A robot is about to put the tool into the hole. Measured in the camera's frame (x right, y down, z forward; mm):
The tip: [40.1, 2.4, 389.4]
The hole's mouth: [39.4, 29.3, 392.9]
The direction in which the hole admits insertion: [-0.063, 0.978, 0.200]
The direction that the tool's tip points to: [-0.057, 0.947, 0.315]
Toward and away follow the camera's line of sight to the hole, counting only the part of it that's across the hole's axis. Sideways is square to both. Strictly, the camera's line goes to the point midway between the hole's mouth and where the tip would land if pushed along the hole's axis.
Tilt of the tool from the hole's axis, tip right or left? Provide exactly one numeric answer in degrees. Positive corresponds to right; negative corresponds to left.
-0.5

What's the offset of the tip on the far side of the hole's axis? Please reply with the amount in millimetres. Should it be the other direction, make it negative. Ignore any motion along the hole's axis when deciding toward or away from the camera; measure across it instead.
1.8

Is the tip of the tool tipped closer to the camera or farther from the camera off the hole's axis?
farther

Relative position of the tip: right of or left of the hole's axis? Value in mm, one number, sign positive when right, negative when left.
-1.2
